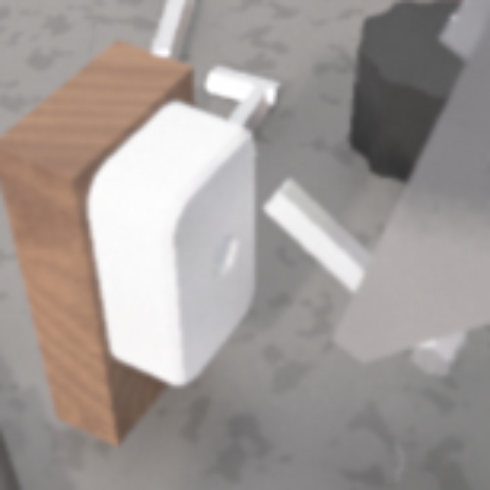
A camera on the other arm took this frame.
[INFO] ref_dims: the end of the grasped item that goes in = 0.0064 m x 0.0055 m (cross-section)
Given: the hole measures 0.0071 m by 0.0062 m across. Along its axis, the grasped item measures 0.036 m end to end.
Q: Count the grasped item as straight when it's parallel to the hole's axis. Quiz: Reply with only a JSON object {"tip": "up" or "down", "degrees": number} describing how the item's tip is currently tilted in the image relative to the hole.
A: {"tip": "up", "degrees": 21}
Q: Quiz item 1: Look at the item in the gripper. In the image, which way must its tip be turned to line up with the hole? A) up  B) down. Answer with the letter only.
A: B
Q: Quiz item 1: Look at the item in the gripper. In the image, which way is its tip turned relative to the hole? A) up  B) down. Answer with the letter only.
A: A
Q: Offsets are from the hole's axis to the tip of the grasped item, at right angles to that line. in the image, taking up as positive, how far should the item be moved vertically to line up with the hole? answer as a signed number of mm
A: -11 mm
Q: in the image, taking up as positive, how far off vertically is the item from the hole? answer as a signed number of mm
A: +11 mm
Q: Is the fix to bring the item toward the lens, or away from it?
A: Toward the lens, 5 mm.
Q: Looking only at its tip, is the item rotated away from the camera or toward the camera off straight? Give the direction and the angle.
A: Toward the camera, 23°
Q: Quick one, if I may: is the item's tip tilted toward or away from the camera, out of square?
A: Toward
